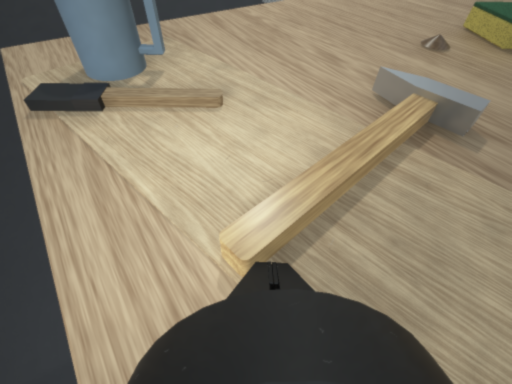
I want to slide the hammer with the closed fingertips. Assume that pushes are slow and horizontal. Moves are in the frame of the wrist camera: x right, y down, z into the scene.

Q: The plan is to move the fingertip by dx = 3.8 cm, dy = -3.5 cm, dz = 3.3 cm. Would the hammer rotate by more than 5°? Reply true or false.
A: false

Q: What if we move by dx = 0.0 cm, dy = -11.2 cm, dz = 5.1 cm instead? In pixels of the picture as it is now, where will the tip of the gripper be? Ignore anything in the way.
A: (267, 104)

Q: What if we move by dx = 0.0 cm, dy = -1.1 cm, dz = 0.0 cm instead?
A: (270, 253)
